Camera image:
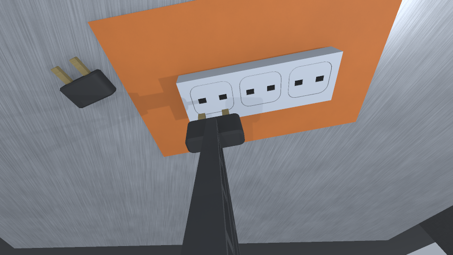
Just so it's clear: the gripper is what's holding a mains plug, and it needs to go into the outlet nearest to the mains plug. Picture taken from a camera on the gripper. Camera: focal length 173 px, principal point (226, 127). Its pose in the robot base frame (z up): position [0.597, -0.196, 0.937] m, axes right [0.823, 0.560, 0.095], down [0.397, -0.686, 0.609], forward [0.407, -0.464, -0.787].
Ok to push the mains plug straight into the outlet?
Yes. It's lined up and straight, so push it straight in.

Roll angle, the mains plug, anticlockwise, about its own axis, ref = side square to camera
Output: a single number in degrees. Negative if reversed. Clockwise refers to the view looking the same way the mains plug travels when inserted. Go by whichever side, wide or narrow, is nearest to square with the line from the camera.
9

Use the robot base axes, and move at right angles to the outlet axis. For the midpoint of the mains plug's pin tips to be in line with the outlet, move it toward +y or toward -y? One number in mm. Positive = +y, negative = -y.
0

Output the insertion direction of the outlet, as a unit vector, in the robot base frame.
[0.00, 0.00, -1.00]

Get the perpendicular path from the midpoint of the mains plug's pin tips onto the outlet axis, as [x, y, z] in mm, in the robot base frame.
[-0.1, 0.0, 0.0]

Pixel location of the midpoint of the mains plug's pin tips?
(213, 112)

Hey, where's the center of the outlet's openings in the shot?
(212, 99)

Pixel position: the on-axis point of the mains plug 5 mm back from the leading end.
(213, 115)

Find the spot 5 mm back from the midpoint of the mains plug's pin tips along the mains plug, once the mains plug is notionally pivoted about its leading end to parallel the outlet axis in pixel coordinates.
(213, 115)

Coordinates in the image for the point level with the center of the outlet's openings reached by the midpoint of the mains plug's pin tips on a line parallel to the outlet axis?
(212, 99)
